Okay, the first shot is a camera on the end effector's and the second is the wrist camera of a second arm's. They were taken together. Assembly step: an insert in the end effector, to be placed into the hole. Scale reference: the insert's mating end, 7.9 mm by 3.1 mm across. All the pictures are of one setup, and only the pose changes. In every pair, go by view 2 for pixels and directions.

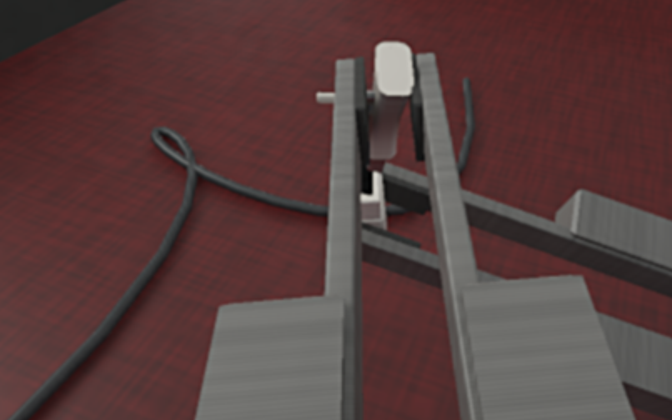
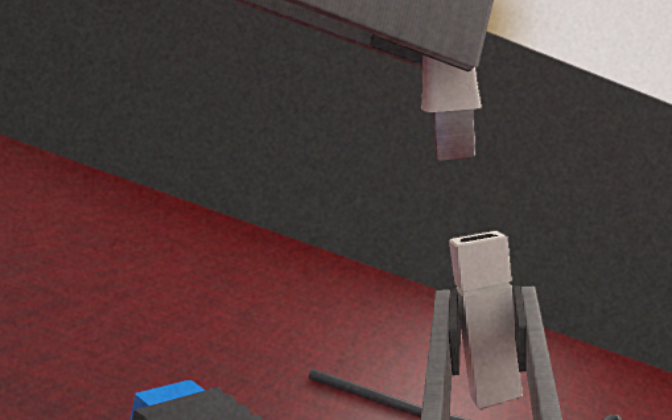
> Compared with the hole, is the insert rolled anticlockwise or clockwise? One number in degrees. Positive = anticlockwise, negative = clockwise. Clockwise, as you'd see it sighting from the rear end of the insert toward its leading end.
2
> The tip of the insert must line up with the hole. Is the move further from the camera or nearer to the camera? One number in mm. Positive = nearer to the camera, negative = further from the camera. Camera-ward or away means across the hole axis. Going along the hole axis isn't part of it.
-4.0
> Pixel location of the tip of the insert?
(454, 157)

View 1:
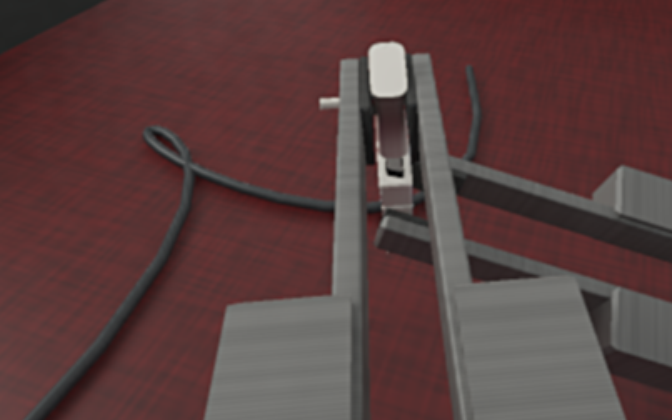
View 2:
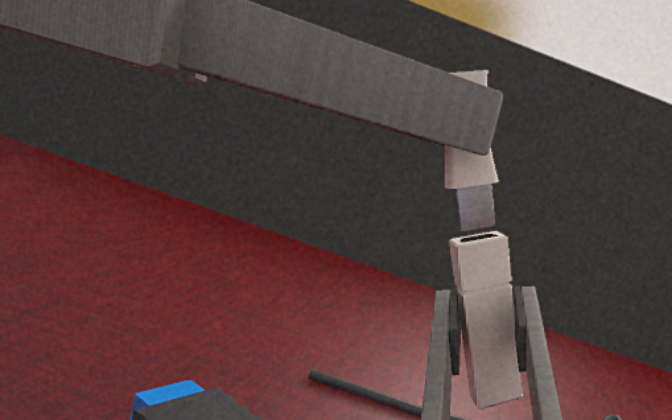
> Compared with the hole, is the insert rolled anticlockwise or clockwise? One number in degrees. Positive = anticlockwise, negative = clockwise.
0
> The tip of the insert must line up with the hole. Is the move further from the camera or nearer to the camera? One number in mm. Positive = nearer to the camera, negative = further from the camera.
0.0
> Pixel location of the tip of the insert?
(476, 227)
